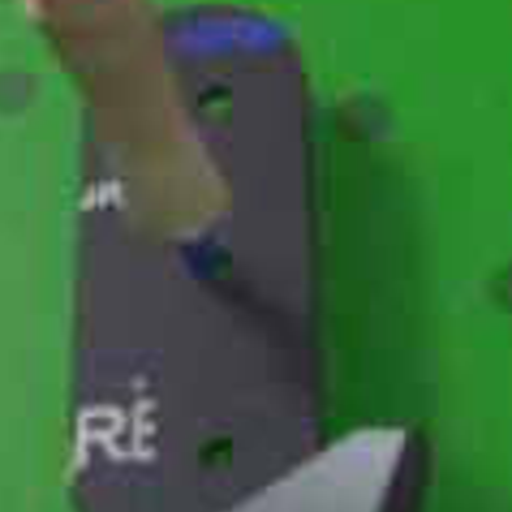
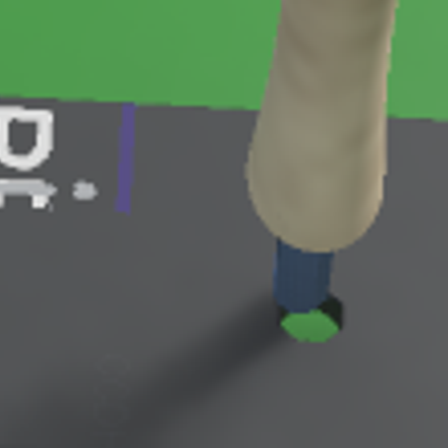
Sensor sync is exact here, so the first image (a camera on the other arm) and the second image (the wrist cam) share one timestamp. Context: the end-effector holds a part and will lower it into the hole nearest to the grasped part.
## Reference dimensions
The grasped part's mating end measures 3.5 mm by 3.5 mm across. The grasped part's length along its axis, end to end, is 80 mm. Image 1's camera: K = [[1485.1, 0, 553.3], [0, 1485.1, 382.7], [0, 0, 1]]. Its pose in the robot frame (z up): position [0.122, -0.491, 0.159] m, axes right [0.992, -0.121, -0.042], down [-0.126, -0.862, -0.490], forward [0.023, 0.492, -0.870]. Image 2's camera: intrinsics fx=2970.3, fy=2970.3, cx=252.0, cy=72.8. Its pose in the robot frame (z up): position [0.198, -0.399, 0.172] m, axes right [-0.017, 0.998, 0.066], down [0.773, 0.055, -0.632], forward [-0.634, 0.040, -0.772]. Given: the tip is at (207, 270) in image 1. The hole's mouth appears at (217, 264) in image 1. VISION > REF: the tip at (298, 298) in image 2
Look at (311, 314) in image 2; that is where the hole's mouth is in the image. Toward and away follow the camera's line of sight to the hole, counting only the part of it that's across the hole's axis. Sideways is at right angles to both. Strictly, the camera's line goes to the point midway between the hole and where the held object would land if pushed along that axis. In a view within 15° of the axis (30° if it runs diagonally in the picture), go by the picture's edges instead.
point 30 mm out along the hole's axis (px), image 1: (146, 98)
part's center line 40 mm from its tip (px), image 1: (104, 36)
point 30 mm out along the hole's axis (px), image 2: (354, 16)
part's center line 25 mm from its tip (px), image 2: (331, 54)
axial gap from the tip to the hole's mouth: 0.1 mm
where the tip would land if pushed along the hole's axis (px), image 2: (298, 299)
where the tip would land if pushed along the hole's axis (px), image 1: (207, 271)
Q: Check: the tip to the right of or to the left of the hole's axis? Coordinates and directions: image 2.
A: left
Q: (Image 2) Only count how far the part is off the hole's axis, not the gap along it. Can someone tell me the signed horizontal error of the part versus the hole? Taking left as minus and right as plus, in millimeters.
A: -1.0 mm
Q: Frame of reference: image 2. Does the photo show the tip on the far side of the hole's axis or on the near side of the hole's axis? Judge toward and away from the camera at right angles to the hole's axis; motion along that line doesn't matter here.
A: far side
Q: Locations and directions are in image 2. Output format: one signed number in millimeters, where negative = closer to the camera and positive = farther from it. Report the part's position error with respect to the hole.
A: 1.0
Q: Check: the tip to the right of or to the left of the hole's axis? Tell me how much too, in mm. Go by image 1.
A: left, 1.3 mm
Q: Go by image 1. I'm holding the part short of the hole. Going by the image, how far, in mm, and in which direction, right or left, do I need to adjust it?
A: 1.3 mm, right
